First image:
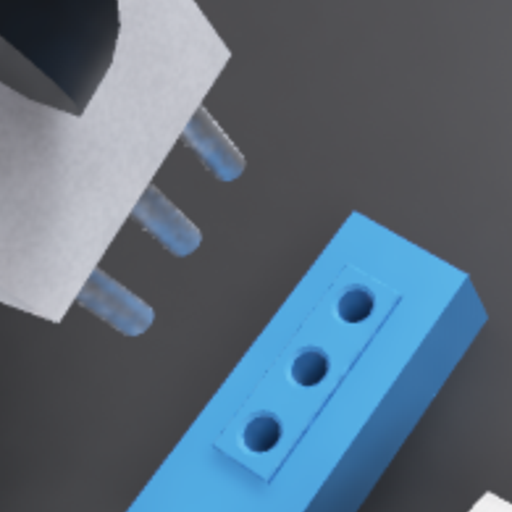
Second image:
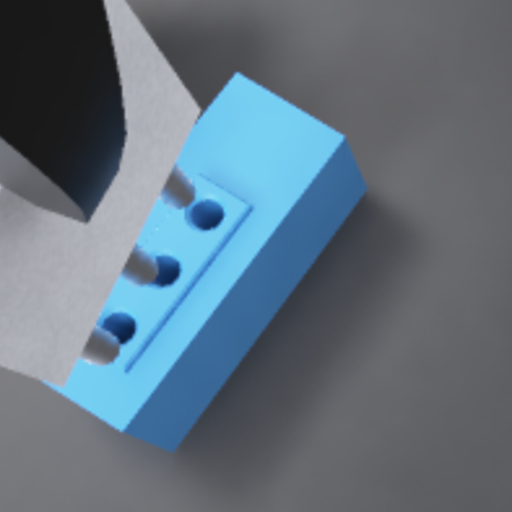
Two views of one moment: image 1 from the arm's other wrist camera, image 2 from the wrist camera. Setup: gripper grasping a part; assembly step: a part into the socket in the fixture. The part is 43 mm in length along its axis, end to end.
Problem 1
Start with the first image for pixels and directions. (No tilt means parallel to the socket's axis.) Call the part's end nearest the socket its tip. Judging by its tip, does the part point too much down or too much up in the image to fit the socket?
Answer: down
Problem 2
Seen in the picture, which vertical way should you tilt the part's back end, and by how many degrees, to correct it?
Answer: Down, 4°
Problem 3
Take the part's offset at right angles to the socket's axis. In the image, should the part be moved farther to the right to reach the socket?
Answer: Yes
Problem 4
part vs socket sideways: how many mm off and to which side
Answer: 9 mm, left
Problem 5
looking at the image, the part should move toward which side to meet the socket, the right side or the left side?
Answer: the right side
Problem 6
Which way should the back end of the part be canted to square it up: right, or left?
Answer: It should be canted right.
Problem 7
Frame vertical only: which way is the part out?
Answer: Toward the top
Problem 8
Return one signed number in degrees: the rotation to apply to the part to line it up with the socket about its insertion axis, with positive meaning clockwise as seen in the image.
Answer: 11
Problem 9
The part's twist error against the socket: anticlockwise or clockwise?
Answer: The twist error is anticlockwise.
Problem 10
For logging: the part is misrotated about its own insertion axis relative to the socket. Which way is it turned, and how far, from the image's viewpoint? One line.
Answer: counterclockwise 11 degrees
